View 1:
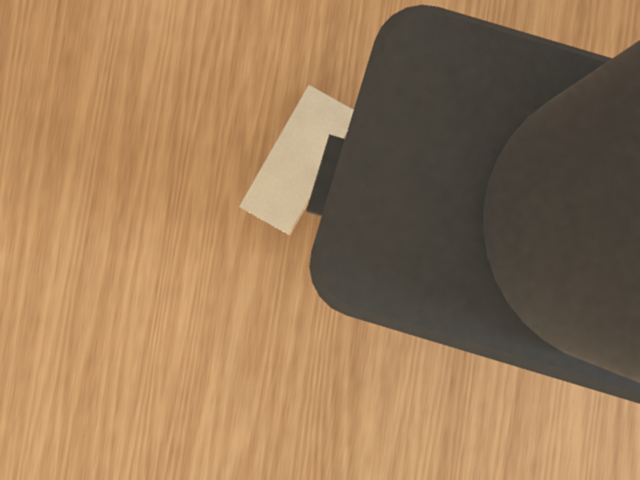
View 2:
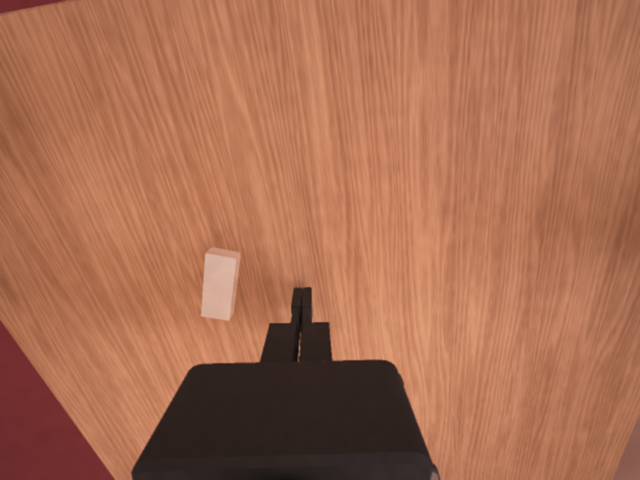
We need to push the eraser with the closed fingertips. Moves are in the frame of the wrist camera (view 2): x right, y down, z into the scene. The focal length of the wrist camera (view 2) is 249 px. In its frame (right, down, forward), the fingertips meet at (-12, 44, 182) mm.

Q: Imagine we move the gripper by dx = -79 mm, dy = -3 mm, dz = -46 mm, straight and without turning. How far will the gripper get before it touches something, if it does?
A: All the way
